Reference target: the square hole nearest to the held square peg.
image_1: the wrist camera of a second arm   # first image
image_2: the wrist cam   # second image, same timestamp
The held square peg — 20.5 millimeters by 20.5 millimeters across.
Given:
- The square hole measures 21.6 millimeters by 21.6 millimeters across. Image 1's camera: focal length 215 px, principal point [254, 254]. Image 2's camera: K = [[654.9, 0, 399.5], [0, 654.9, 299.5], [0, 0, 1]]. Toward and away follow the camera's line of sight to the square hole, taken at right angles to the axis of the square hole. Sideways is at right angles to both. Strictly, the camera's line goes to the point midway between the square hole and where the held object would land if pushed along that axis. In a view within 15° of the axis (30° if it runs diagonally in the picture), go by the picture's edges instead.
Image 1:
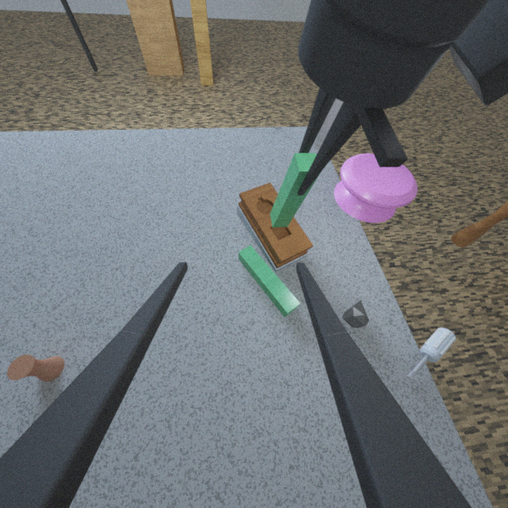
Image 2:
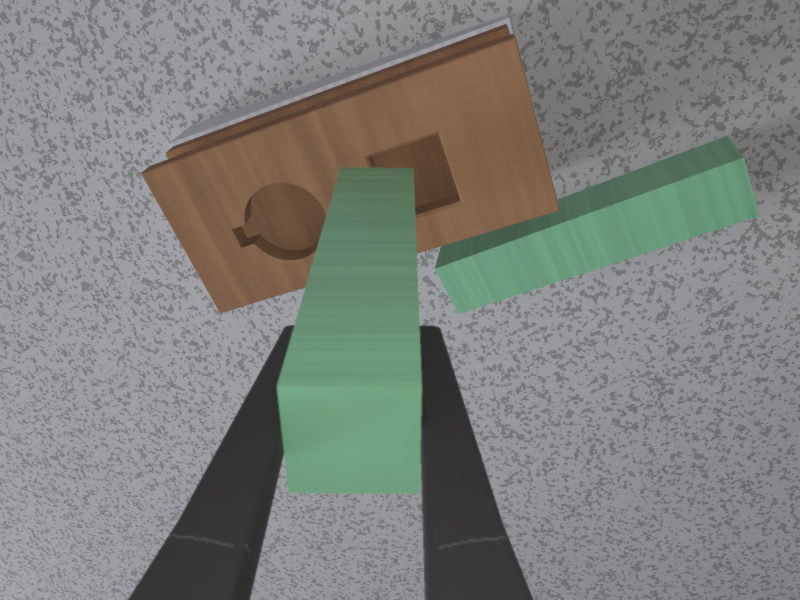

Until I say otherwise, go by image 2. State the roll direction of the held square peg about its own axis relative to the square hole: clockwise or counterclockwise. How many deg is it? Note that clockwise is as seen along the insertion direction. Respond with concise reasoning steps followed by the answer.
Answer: Across its tip, its midline runs from [341, 202] to [413, 202]
Matched to the square hole, that would run from [344, 213] to [411, 191]
So it's rolled about 20° clockwise
Answer: 20 degrees clockwise
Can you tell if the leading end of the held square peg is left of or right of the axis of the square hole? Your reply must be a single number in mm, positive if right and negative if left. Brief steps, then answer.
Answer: Tip at [377, 202], square hole at [414, 180]
Gap along the axis ≈ 9.8 mm
Pushed straight in, it lands at [379, 190]
Its miss has a component of 33.1 px left
Scale that way ≈ 3.36 px/mm
Offset = 33.1 / 3.36 = 9.9 mm
Answer: -9.9
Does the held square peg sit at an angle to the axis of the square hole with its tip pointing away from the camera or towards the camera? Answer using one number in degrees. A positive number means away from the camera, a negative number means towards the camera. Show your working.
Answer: If it were straight, the held square peg would be seen about 22° from end-on
It's seen about 20° from end-on
Its back end leans 22 - 20 = 2° towards the camera, so its tip points away from the camera
Answer: +2
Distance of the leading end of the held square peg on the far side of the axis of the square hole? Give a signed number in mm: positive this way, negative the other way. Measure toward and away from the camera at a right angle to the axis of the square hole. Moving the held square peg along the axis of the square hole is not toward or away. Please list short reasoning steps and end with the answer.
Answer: Image 2: tip at [377, 202], square hole at [414, 180]
Image 1: tip at [278, 220], square hole at [281, 230]
Let g be the gap along the axis, d the offset away from image 2's camera, and s the offset to the right in image 2
s ≈ -9.8 mm
In image 2 it looks 7.1 mm out along the axis: 0.33 g + 0.94 d + 0.07 s = 7.1
In image 1 it looks 11.0 mm out along the axis: 0.54 g - 0.37 d - 0.76 s = 11.0
Solving: g = 9.9 mm, d = 4.8 mm
Answer: +4.8
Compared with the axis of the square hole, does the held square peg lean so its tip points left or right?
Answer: left
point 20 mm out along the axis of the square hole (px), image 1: [284, 222]
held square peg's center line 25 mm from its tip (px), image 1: [283, 209]
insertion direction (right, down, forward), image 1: [-0.12, 0.39, 0.91]
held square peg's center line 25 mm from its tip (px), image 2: [373, 237]
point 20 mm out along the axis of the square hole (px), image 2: [412, 205]
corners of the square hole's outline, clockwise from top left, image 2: [367, 158], [438, 134], [460, 201], [393, 223]
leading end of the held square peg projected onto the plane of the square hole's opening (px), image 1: [277, 224]
